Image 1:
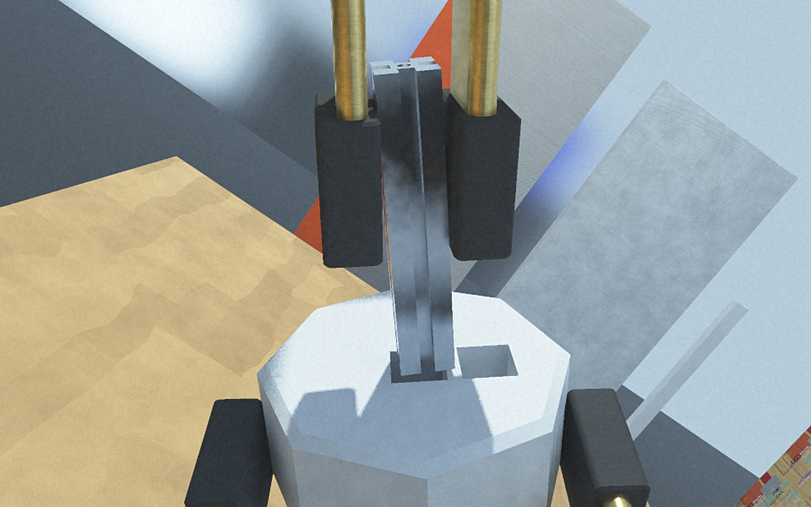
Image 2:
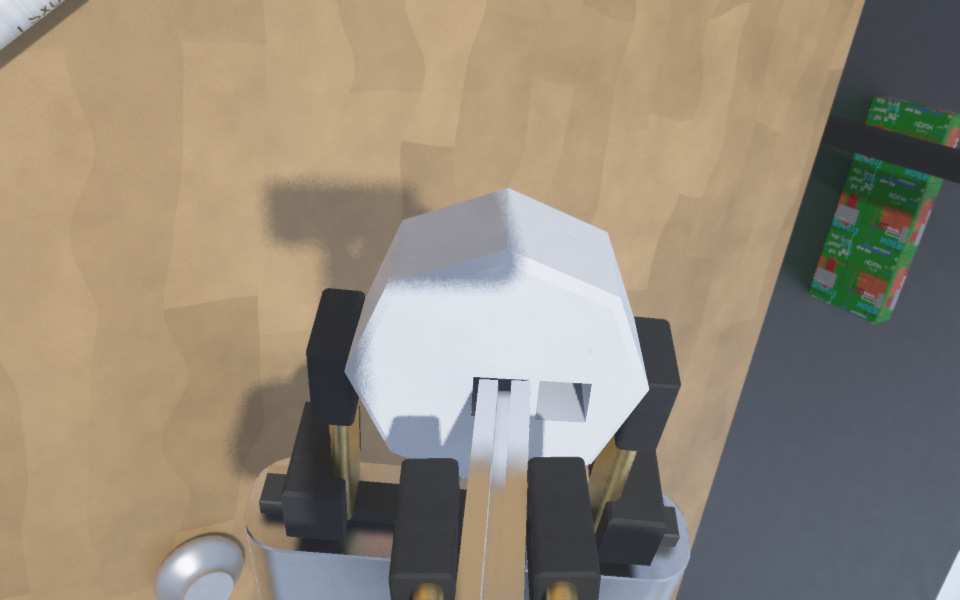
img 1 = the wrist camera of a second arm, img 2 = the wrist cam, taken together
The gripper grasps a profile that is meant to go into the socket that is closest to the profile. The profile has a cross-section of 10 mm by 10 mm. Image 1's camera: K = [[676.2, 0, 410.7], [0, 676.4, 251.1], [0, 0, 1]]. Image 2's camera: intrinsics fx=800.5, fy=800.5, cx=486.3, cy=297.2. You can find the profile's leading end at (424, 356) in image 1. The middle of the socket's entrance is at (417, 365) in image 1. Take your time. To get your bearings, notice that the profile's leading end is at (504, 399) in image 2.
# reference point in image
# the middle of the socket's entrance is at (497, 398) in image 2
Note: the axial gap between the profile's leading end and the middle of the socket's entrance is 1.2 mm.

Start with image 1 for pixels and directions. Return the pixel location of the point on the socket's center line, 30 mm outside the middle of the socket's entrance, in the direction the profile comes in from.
(413, 218)

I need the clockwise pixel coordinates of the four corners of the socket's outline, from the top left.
(389, 351), (442, 348), (448, 379), (391, 383)

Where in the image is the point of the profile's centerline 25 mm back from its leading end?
(416, 237)

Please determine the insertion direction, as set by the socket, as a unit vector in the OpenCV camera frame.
[0.03, 0.90, 0.43]

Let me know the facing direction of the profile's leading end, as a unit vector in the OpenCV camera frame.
[0.07, 0.89, 0.45]

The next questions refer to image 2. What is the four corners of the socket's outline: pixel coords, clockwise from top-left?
(473, 376), (525, 379), (521, 419), (471, 416)

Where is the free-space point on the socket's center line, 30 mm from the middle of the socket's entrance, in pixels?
(494, 515)

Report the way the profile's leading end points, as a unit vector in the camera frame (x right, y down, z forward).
[0.07, -0.57, 0.82]

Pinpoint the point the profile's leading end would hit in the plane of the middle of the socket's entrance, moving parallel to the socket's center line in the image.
(504, 395)

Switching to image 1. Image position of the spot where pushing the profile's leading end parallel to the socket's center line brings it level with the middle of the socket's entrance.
(424, 362)

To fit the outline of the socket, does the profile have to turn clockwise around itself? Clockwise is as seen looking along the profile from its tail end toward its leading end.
Yes

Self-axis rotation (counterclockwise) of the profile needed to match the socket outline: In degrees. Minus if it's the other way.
-4

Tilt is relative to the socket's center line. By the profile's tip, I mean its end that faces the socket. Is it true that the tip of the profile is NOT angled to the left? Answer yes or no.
yes

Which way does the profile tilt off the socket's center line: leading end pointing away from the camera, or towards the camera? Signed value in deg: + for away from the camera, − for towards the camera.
+1

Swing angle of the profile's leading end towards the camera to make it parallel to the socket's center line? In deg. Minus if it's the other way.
+1

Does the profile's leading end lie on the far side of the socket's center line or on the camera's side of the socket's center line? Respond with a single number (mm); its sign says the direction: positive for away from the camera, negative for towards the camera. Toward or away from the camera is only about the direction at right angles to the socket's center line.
+1.0

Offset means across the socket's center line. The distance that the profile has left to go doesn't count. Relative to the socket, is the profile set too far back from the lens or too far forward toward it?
Too far back from the lens, 1.0 mm.

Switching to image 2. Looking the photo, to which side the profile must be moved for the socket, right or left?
Left

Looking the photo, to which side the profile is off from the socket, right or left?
Right
